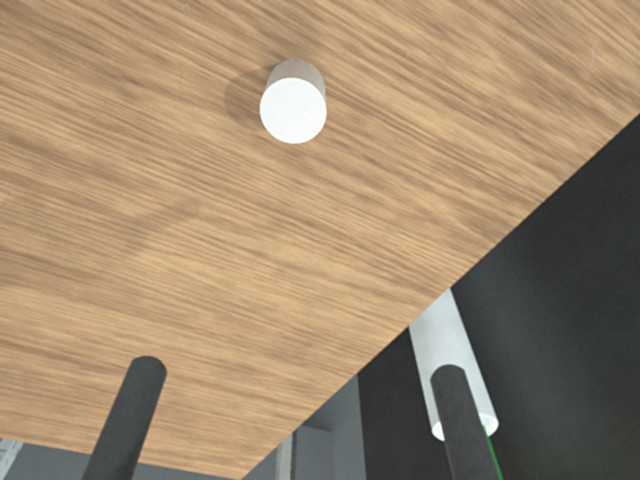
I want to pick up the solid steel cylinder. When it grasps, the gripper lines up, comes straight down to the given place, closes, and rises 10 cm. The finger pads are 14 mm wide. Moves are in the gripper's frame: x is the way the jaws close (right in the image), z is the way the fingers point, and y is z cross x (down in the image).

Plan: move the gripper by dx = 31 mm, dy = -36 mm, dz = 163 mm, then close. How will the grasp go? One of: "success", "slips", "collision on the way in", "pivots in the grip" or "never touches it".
collision on the way in
